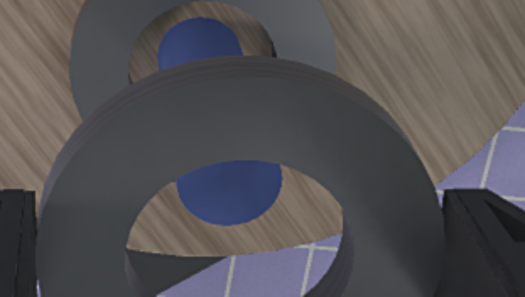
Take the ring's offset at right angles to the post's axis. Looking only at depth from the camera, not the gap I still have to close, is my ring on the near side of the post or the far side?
It's on the near side.
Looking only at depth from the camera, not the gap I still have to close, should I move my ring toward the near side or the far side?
Toward the far side.
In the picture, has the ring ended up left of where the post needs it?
Yes
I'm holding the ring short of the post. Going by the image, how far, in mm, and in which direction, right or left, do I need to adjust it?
1.1 mm, right
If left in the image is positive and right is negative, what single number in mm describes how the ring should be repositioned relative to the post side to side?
-1.1 mm
